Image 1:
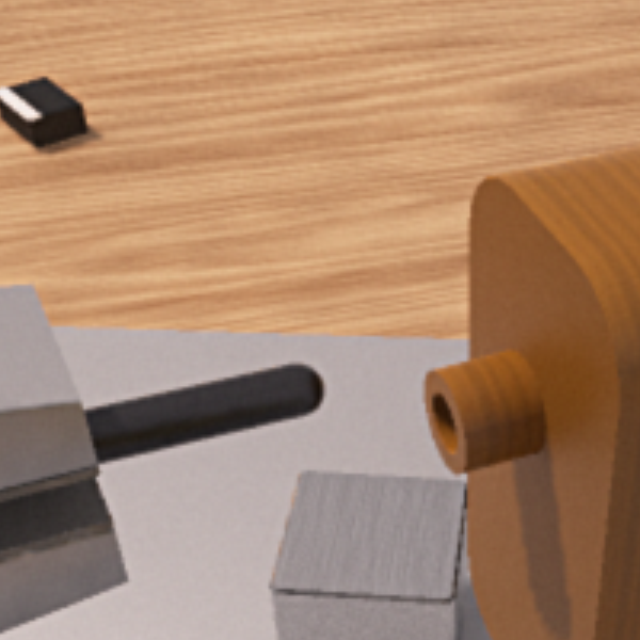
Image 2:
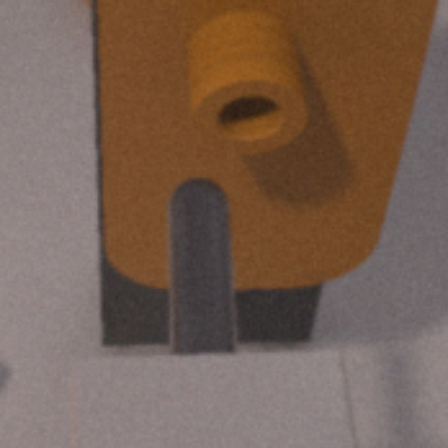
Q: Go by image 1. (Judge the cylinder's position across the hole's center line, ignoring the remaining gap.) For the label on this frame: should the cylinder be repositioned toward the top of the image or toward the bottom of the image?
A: Bottom

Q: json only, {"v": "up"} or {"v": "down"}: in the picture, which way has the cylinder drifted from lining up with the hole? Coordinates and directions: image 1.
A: {"v": "up"}

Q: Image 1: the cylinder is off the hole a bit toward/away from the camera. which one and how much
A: away, 2.0 mm

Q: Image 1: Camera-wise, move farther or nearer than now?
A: Nearer

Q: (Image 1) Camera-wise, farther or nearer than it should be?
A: Farther
